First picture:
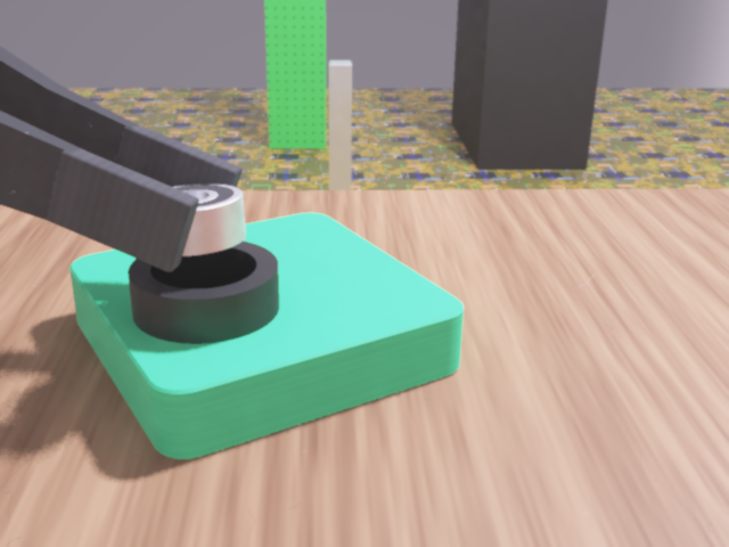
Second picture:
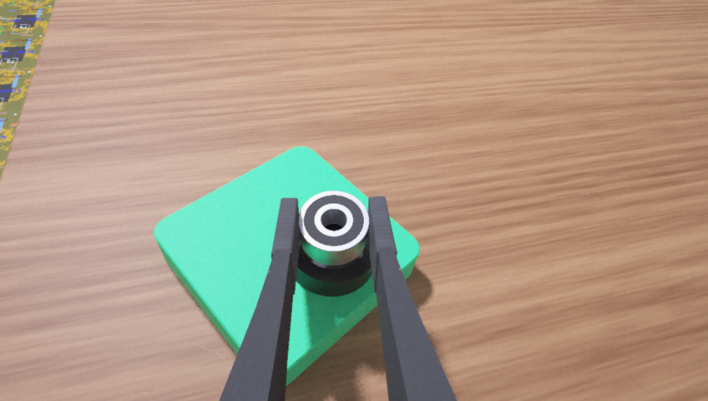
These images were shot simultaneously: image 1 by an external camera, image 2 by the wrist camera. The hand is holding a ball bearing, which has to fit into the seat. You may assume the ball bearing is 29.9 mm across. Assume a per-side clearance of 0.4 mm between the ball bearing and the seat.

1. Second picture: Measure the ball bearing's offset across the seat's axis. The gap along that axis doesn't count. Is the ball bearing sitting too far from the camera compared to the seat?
No
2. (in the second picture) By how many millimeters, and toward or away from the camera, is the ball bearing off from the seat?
2.6 mm toward the camera.
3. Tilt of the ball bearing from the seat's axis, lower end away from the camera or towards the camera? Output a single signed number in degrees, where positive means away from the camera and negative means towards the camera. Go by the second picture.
5
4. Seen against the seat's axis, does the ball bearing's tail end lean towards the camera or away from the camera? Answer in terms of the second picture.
Towards
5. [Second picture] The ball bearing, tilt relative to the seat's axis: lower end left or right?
Right
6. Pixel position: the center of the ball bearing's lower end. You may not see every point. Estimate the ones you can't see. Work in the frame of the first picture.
(194, 239)
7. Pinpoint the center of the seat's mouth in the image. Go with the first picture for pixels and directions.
(204, 266)
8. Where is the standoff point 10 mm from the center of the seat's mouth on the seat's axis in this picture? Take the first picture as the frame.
(201, 234)
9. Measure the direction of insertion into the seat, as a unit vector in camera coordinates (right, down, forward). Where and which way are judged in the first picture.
[-0.01, 0.91, 0.41]
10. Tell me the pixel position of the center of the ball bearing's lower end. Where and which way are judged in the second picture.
(333, 234)
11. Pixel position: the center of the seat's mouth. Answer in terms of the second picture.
(333, 239)
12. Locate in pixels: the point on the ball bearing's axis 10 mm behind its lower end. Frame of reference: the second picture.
(333, 222)
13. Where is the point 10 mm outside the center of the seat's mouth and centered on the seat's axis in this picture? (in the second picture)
(335, 227)
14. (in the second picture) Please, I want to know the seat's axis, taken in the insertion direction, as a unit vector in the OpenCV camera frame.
[-0.10, 0.63, 0.77]
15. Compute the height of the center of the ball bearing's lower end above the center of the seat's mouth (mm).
8.1 mm
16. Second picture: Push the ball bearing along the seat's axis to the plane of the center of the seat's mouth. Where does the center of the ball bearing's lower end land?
(332, 244)
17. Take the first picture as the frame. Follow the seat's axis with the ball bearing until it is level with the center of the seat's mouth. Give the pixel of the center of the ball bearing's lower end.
(196, 264)
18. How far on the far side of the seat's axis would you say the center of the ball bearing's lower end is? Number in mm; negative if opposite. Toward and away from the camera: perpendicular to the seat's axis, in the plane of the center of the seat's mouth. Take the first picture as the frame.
1.5
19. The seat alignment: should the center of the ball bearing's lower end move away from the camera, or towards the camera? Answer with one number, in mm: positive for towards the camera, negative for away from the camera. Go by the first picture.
1.5
